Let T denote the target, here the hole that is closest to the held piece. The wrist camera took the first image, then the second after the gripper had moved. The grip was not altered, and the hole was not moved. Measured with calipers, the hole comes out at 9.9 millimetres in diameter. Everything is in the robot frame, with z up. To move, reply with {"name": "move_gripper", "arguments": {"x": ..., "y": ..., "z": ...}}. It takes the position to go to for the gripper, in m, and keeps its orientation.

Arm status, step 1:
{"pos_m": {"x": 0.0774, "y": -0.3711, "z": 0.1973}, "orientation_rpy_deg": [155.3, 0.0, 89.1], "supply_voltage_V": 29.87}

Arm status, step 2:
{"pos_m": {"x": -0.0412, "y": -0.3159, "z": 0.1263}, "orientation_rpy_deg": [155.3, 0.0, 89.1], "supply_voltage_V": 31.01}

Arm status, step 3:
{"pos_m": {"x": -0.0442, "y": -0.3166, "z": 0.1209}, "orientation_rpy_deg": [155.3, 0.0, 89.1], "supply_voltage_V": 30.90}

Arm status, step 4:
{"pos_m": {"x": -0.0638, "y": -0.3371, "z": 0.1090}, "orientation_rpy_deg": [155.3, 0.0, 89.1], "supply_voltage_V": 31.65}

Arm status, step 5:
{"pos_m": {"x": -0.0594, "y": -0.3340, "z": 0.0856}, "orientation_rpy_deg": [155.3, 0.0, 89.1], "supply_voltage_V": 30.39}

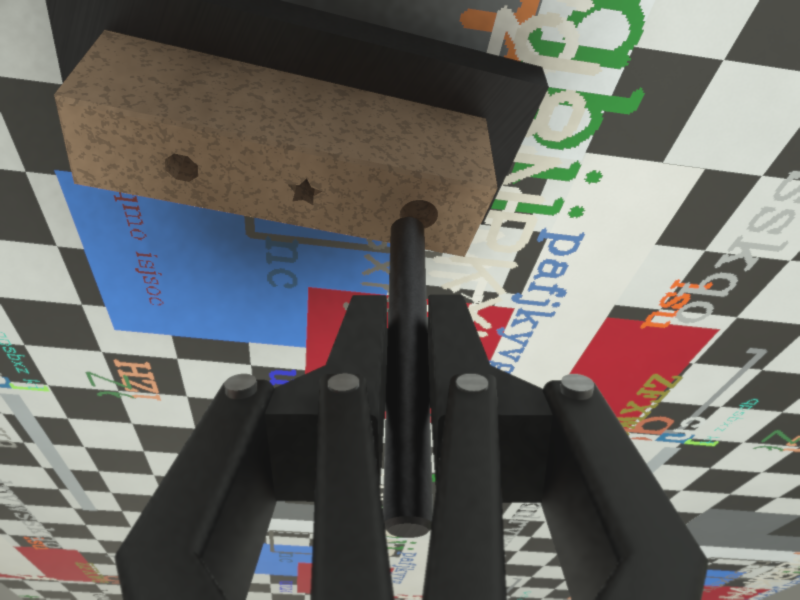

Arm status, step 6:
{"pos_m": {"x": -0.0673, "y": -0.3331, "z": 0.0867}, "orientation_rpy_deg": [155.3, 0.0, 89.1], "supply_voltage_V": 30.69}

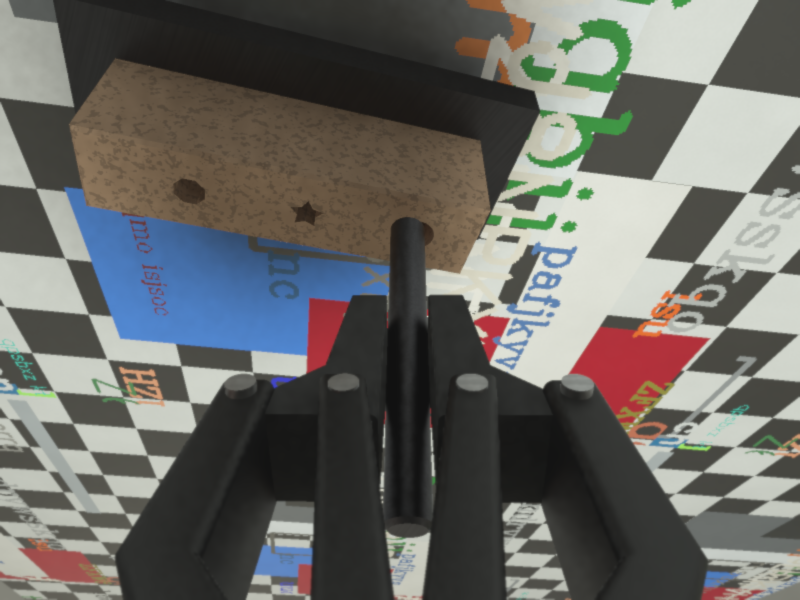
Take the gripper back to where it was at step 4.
{"name": "move_gripper", "arguments": {"x": -0.0638, "y": -0.3371, "z": 0.1090}}
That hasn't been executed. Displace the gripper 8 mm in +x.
{"name": "move_gripper", "arguments": {"x": -0.0593, "y": -0.3331, "z": 0.0867}}
